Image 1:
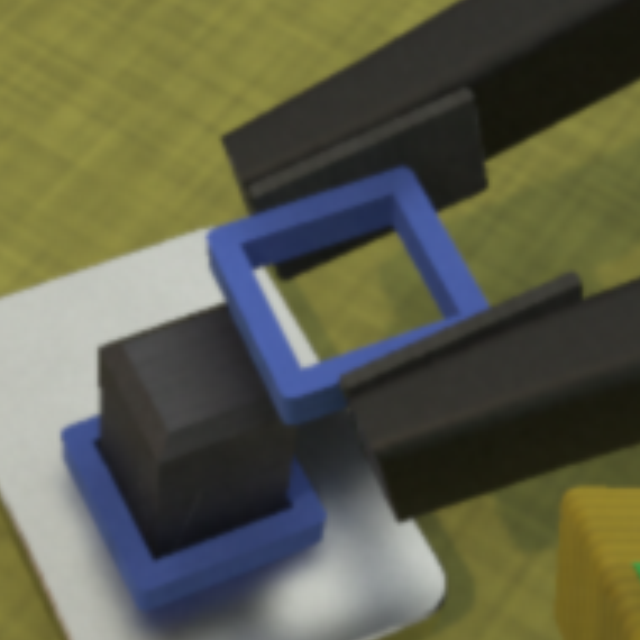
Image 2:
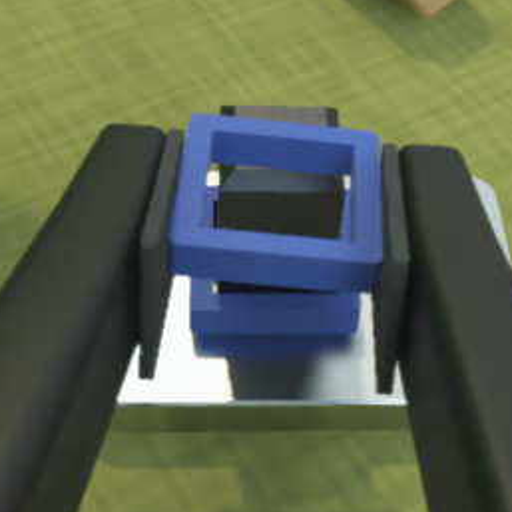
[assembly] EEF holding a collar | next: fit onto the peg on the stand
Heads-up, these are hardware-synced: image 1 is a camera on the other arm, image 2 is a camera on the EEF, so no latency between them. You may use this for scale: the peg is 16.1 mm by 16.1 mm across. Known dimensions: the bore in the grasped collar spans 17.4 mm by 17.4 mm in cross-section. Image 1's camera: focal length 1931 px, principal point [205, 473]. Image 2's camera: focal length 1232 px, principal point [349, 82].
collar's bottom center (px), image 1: [348, 308]
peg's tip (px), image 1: [198, 368]
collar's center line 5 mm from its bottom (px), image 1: [348, 279]
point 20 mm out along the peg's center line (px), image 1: [204, 249]
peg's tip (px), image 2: [281, 136]
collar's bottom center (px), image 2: [276, 216]
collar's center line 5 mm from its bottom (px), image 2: [281, 184]
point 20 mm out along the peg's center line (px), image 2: [290, 15]
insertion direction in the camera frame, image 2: [-0.09, 0.76, 0.65]
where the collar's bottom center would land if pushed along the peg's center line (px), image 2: [275, 232]
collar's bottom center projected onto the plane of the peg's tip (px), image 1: [346, 324]

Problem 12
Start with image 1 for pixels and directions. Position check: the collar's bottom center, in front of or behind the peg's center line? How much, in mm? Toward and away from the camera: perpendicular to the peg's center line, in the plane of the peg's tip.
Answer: behind, 7.7 mm

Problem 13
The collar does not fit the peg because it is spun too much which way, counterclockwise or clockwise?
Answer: clockwise

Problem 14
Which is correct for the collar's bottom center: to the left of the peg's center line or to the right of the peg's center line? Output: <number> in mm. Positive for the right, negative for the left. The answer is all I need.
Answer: 15.1

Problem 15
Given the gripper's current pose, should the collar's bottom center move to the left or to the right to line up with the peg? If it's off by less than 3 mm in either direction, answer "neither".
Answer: left

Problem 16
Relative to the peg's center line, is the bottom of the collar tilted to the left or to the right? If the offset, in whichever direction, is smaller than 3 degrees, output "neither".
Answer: right

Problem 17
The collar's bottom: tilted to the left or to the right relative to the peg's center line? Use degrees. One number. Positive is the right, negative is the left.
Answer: 5.6

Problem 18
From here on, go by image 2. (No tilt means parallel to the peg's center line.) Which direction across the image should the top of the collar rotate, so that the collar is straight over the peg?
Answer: Left

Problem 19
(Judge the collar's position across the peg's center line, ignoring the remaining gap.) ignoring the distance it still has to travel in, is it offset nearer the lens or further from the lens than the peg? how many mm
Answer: nearer the lens, 16.9 mm
